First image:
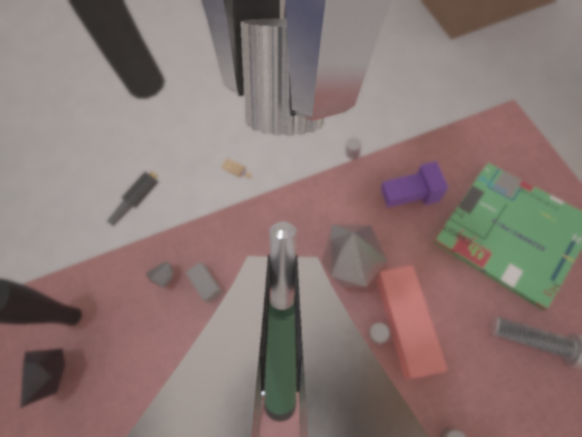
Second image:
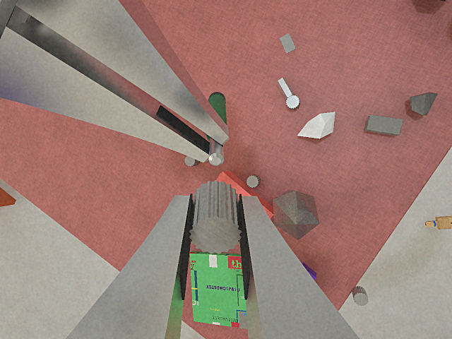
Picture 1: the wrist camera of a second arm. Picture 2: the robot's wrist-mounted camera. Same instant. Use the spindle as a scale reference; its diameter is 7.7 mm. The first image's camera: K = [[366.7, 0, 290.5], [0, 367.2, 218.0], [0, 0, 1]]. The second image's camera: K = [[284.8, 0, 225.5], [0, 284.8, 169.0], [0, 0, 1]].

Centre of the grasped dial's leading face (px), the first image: (284, 122)
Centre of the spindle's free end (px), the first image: (283, 226)
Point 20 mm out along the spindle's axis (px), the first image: (284, 160)
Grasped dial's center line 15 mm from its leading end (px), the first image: (285, 54)
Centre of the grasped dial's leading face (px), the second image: (215, 198)
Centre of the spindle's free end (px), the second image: (216, 161)
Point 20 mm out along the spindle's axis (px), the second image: (216, 184)
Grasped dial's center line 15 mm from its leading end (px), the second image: (215, 223)
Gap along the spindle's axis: 30.0 mm
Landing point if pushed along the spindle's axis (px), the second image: (216, 161)
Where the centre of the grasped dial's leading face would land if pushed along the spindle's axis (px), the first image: (283, 226)
